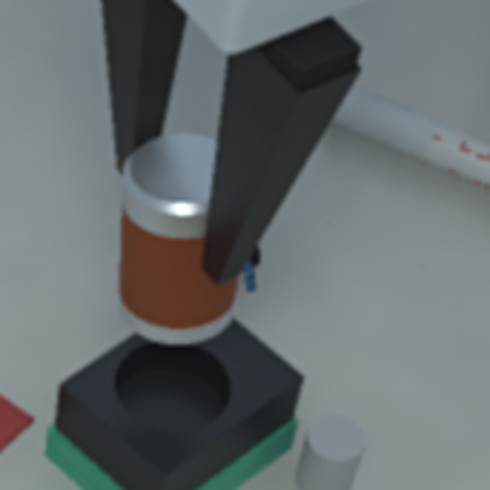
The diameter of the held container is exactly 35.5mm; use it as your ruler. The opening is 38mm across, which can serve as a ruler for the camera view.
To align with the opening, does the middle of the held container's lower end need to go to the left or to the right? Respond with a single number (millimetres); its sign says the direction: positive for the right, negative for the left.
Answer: 3.2

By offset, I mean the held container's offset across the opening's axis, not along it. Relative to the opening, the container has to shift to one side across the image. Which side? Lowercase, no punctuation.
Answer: right

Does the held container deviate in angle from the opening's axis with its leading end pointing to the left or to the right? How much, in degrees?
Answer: 4.9° right

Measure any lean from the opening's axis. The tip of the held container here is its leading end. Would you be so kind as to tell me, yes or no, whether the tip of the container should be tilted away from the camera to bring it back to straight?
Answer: Yes

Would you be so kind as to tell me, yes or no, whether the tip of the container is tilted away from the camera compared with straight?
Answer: No

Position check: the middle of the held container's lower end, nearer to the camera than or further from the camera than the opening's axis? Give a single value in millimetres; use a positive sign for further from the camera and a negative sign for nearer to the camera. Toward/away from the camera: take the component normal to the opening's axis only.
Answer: -3.2

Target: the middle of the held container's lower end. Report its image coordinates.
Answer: (176, 308)

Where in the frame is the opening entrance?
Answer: (172, 384)

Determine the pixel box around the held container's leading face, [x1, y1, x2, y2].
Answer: [125, 274, 227, 344]

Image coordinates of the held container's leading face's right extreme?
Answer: (227, 313)

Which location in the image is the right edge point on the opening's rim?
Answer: (230, 394)

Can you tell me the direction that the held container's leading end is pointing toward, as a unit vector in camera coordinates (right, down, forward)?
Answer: [0.05, 0.62, 0.78]

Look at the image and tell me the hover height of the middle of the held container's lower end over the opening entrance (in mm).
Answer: 39.6

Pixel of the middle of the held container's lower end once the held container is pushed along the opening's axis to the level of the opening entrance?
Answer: (161, 390)
